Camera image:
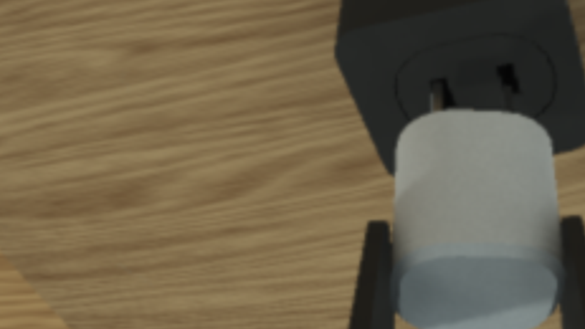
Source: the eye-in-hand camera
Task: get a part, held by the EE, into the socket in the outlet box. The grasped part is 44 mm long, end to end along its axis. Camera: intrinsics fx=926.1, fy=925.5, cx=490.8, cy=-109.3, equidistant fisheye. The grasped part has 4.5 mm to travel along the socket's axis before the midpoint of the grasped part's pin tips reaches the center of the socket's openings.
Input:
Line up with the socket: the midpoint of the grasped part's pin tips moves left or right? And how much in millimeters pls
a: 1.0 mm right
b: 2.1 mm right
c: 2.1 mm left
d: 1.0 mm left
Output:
a
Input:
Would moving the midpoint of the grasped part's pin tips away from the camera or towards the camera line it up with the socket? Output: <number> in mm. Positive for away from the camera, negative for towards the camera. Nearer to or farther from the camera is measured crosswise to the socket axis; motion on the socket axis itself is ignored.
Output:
+2.4
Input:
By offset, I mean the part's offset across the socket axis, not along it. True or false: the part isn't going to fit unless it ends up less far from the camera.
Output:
False
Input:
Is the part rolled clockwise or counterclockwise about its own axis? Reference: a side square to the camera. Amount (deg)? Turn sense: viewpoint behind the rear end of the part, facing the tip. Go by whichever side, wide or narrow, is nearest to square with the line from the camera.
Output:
clockwise, 6°
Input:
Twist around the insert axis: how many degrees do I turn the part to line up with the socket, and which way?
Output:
19°, counterclockwise
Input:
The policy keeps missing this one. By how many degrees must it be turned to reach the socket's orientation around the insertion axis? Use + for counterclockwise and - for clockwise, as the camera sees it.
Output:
19°
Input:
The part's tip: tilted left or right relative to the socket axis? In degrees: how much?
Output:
right, 1°
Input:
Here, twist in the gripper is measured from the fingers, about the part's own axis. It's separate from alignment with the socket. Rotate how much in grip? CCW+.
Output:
+6°
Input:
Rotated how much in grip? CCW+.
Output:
-6°
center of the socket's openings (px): (475, 88)
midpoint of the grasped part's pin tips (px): (471, 94)
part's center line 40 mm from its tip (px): (476, 275)
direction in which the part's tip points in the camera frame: [-0.04, -0.53, 0.85]
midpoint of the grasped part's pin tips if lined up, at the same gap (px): (476, 104)
